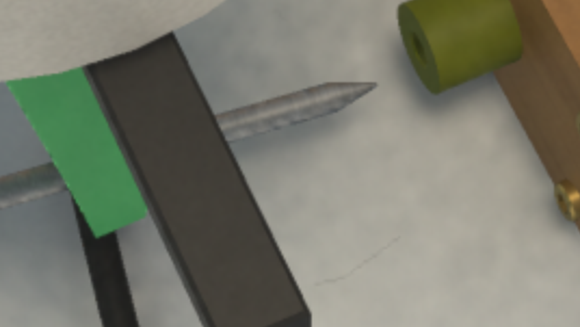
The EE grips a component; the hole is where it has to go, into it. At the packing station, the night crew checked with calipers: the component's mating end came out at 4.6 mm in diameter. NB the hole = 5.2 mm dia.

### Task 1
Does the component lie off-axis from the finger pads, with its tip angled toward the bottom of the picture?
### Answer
yes

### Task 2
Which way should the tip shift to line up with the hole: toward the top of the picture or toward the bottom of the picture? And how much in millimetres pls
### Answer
up, 2.4 mm

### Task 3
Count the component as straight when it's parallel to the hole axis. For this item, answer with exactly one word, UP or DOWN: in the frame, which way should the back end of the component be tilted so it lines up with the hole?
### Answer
DOWN

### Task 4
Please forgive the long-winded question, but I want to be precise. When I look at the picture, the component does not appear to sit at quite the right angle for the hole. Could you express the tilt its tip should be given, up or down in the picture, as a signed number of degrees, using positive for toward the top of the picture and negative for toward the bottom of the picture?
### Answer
+6.2°
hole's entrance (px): (418, 49)
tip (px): (377, 84)
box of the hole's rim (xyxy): [410, 33, 426, 65]
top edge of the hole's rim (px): (411, 33)
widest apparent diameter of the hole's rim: 35 px
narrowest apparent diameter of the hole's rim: 9 px
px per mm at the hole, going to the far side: 1.7
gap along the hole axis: 8.0 mm
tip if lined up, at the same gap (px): (369, 69)
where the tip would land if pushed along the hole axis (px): (425, 64)
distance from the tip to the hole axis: 2.6 mm
